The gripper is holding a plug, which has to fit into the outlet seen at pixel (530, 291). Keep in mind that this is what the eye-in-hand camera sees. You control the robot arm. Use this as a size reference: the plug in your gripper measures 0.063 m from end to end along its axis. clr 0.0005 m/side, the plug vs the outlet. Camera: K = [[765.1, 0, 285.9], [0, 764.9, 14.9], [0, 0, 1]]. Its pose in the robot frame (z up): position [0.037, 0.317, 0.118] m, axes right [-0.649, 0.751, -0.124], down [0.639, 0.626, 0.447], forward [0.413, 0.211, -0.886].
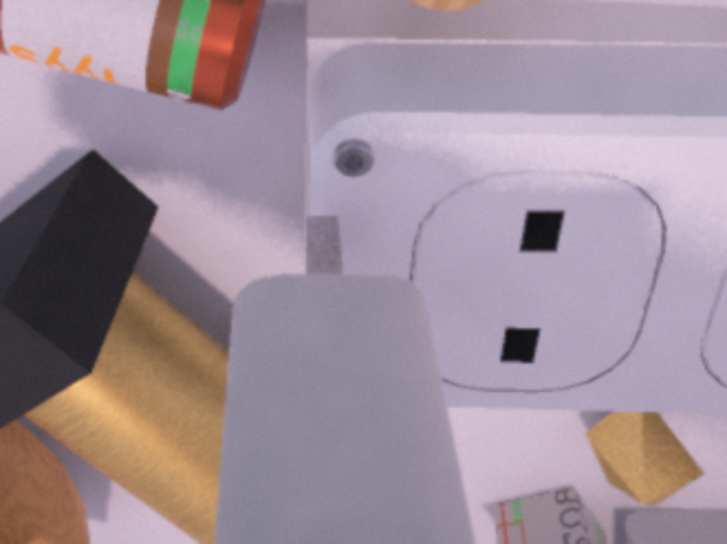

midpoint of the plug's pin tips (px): (319, 293)
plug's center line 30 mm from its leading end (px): (331, 522)
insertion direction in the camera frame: [0.03, -0.45, 0.89]
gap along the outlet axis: 4 mm
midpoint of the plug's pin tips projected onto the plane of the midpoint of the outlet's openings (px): (319, 272)
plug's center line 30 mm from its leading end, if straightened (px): (322, 521)

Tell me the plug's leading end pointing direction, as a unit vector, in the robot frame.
[0.08, -0.10, -0.99]

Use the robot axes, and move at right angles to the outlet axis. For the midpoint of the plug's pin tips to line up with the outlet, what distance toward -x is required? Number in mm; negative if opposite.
+17

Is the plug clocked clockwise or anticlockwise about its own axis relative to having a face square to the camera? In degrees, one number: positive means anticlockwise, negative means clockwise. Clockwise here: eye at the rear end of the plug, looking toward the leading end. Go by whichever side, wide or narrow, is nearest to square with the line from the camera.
-3.2

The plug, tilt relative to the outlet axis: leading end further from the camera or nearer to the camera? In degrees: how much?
nearer, 0.5 deg

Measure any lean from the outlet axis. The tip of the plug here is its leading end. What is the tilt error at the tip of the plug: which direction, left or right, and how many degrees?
Left, 1.7°

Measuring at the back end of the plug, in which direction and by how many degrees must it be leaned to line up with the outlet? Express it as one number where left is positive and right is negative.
+1.7°

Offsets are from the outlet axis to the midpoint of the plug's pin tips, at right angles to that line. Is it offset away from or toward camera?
Toward

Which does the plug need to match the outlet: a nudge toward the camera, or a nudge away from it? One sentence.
It needs a nudge away from the camera.

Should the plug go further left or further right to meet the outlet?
right

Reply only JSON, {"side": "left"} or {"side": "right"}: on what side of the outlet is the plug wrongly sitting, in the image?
{"side": "left"}

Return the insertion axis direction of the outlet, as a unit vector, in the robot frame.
[0.06, -0.07, -1.00]

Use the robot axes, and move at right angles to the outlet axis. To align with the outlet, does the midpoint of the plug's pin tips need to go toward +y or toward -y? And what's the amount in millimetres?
+y, 24 mm

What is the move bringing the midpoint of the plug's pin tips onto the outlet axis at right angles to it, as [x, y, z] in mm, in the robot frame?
[-17.4, 24.2, -2.8]
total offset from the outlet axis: 30 mm
